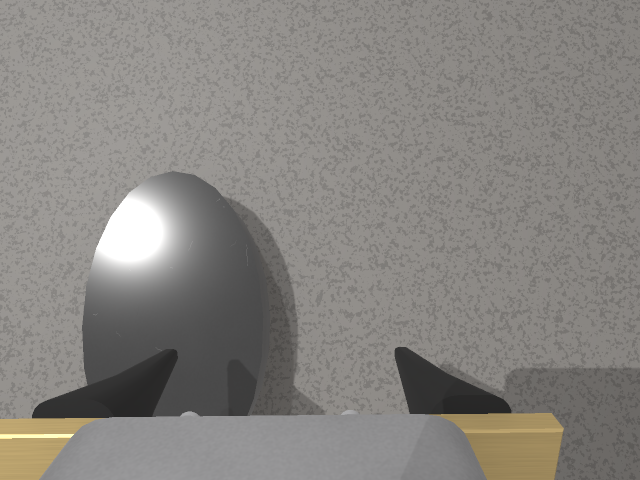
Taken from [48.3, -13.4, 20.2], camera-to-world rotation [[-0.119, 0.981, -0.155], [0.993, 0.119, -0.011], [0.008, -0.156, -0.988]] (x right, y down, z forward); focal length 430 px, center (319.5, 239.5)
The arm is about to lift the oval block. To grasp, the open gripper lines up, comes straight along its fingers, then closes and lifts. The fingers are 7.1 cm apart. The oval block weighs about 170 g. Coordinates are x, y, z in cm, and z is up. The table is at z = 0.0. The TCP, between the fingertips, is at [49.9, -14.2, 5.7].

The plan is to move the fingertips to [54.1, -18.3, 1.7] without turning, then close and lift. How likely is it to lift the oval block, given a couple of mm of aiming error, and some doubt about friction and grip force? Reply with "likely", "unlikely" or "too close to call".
unlikely
